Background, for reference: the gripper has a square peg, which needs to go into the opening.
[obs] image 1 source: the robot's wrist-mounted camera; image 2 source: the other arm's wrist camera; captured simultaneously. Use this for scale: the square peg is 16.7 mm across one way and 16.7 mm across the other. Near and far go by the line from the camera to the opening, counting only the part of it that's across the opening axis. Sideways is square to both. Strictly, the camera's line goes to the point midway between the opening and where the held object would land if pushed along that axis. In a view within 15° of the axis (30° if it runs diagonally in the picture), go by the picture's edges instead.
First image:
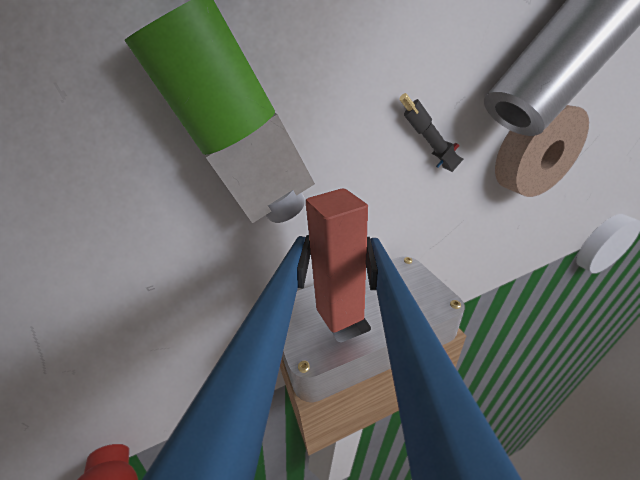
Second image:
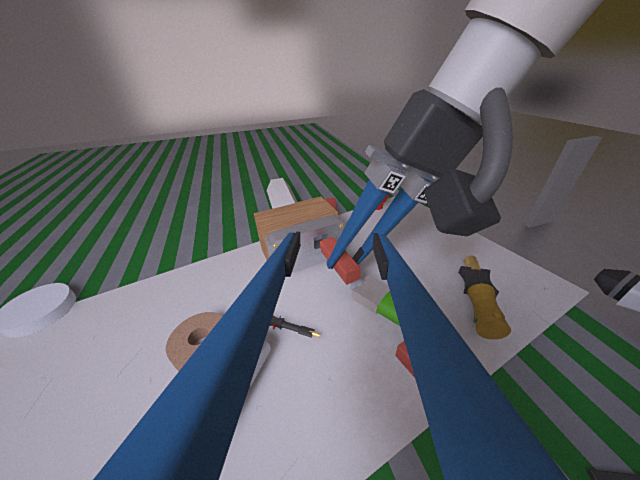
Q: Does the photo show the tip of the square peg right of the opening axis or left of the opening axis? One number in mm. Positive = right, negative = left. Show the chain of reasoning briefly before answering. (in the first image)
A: Tip at (339, 313), opening at (347, 322)
Gap along the axis ≈ 8.2 mm
Pushed straight in, it lands at (340, 325)
Its miss has a component of 7.0 px left
Scale that way ≈ 2.17 px/mm
Offset = 7.0 / 2.17 = 3.2 mm
Answer: -3.2
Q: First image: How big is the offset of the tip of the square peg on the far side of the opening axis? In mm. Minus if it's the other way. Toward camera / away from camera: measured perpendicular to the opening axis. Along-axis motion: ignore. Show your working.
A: The first image: tip at (339, 313), opening at (347, 322)
The second image: tip at (327, 244), opening at (320, 241)
Let g be the gap along the axis, d the offset away from the first image's camera, and s the offset to the right in the first image
s ≈ -3.2 mm
In the first image it looks 3.9 mm out along the axis: 0.63 g + 0.77 d + 0.01 s = 3.9
In the second image it looks 3.2 mm across the axis (right is positive): -0.8 d - 0.6 s = 3.2
Solving: g = 8.2 mm, d = -1.6 mm
Answer: -1.6
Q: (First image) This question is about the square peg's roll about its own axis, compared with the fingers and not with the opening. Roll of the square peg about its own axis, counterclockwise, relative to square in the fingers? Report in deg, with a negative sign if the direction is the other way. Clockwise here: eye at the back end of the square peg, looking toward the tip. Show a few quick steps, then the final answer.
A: Across its tip, its midline runs from (324, 320) to (354, 306)
Square in the fingers, that would run from (322, 313) to (357, 313)
So it's rolled about 30° counterclockwise
Answer: 30
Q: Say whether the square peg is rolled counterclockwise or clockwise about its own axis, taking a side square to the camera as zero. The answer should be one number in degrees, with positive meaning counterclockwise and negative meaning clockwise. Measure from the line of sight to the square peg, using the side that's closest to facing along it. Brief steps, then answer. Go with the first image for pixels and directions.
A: Across its tip, its midline runs from (324, 320) to (354, 306)
Square to the camera, that would run from (322, 313) to (357, 312)
So it's rolled about 28° counterclockwise
Answer: 28
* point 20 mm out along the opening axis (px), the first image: (346, 291)
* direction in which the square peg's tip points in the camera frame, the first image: [0.06, 0.82, 0.57]
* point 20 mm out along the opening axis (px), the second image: (328, 251)
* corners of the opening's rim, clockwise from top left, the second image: (313, 237), (327, 233), (327, 245), (314, 249)
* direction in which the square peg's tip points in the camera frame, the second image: [-0.43, -0.52, 0.74]
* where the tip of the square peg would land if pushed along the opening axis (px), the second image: (323, 240)
